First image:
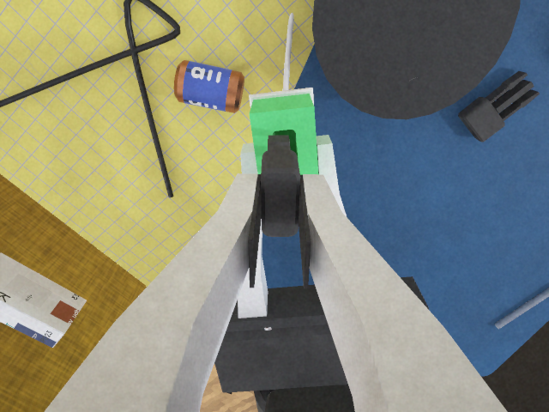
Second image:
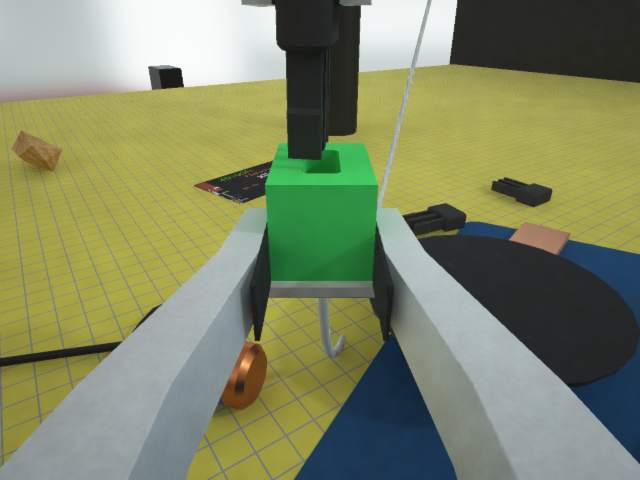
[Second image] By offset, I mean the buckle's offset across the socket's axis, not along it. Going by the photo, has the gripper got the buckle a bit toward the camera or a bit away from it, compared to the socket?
A bit away from the camera, 1 mm.
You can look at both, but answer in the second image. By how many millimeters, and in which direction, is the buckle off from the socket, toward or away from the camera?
1 mm away from the camera
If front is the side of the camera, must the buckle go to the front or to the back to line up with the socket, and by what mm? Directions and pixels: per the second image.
To the front, 1 mm.
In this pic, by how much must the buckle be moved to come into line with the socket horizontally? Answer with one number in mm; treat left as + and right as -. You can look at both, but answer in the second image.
-3 mm
